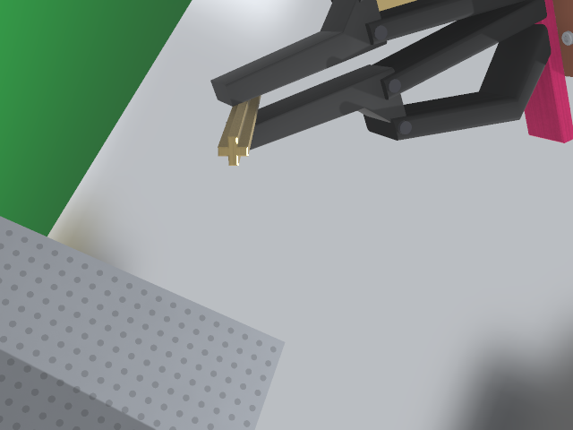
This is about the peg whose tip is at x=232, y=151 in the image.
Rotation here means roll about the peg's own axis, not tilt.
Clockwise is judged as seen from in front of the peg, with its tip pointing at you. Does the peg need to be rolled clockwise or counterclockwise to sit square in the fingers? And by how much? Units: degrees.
18 deg counterclockwise
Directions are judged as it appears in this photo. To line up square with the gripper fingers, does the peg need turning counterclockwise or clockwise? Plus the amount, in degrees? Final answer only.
18 deg counterclockwise
